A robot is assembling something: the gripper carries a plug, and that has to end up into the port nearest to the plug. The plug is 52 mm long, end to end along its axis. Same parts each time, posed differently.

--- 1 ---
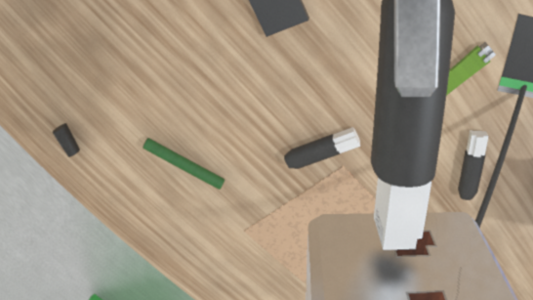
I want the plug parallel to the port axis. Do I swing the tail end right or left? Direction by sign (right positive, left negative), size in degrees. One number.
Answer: 0
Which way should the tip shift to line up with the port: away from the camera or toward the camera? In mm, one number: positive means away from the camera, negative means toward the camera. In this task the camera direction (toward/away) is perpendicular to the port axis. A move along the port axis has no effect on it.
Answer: 5.3
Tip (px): [393, 233]
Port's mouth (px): [407, 239]
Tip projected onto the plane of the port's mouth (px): [390, 251]
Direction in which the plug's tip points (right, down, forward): [0.00, 0.91, 0.41]
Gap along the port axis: 4.8 mm

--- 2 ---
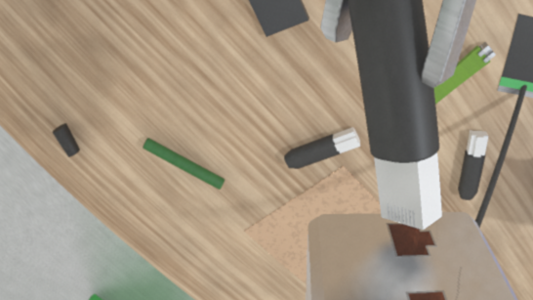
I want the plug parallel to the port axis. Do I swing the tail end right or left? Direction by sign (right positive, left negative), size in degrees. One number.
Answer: 13
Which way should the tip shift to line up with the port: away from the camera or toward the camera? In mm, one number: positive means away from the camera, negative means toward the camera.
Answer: 0.1
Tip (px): [411, 217]
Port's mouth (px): [407, 239]
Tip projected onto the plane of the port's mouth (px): [407, 239]
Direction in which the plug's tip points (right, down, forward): [0.18, 0.95, 0.26]
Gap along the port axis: 5.8 mm

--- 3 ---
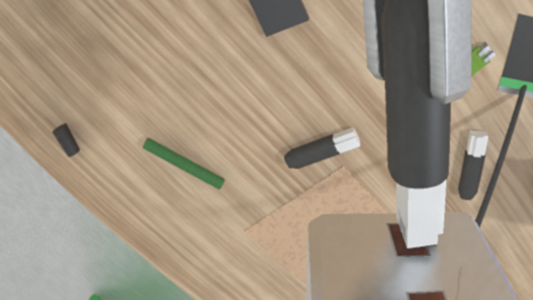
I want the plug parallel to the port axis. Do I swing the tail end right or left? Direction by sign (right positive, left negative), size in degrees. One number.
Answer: 6
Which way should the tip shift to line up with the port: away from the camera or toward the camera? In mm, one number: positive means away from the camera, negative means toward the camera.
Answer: -0.8
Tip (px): [416, 231]
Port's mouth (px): [407, 239]
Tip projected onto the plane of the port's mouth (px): [414, 238]
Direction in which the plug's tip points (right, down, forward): [0.11, 0.91, 0.41]
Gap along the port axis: 1.9 mm

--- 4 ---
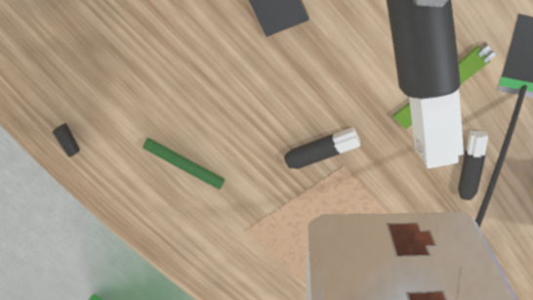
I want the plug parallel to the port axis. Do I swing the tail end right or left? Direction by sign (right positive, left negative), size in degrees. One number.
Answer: 12
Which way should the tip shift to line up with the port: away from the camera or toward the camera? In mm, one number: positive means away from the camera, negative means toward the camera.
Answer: -5.9
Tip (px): [435, 155]
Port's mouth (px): [407, 239]
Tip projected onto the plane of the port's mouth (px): [423, 226]
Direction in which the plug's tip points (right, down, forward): [0.19, 0.92, 0.34]
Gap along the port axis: 18.4 mm

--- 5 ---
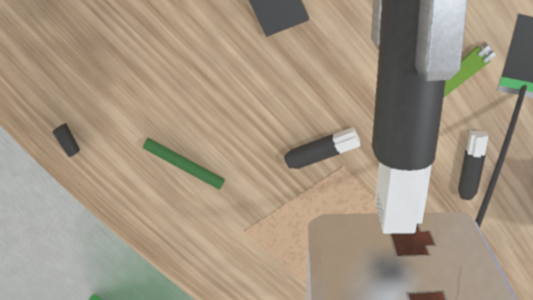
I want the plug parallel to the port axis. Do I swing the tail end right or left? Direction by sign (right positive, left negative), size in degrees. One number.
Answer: 0
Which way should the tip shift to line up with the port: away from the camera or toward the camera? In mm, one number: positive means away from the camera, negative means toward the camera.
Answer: 2.7
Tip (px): [394, 217]
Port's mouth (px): [407, 239]
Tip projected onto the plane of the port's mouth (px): [390, 243]
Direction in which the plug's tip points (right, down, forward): [-0.01, 0.91, 0.42]
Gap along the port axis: 6.9 mm

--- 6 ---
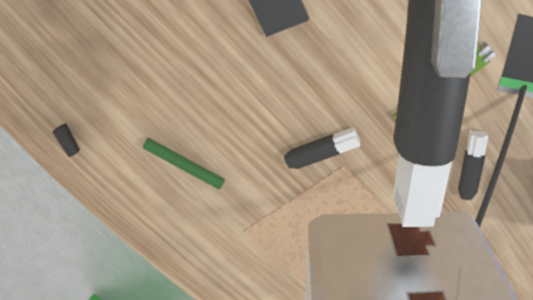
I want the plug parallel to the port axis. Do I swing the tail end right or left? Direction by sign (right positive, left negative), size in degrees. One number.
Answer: -2
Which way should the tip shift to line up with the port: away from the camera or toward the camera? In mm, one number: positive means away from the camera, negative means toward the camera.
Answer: -0.2
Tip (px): [412, 211]
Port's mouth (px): [407, 239]
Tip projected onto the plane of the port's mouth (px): [407, 238]
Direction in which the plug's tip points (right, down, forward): [-0.02, 0.89, 0.45]
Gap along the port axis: 7.3 mm

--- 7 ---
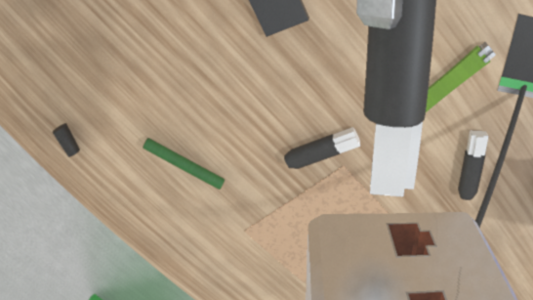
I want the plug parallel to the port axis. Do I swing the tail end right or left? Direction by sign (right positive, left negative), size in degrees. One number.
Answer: 0
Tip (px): [386, 181]
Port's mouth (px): [407, 239]
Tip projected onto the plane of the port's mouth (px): [379, 237]
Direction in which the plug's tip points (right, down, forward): [0.00, 0.91, 0.42]
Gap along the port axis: 14.3 mm

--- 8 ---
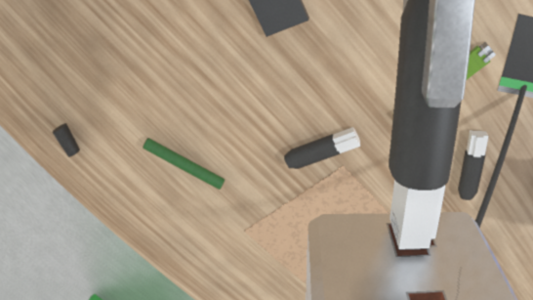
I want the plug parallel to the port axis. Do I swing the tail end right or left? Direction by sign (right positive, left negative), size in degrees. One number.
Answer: 0
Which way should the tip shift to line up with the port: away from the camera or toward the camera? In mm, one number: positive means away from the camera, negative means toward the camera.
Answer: 0.0
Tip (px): [408, 233]
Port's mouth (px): [407, 239]
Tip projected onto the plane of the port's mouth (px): [407, 239]
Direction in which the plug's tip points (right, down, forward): [0.00, 0.91, 0.42]
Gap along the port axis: 1.5 mm
